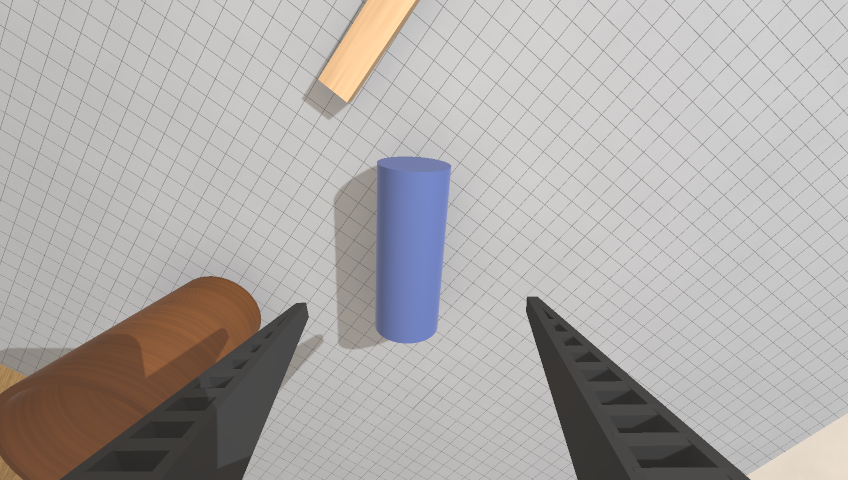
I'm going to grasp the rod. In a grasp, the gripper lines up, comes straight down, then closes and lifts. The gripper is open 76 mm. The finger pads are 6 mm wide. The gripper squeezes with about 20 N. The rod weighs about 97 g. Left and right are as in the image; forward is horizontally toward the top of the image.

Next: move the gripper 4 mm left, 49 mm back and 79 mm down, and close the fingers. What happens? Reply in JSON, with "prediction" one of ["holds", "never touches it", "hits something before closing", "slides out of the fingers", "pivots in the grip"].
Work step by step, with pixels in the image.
Open fingertips: (352, 307) and (481, 304)
Their height above the table: 21 mm
Way in: clear.
The fingers overlap it by 17 mm from their tips.
Width at the pads: 37 mm
Once gripped, the pads press on it about 10° from head-on.
Weight: about 97 g
Center of mass: (409, 250), 35 mm horizontally from the middle of where it's gripped
The pads can hold that.
Answer: {"prediction": "holds"}
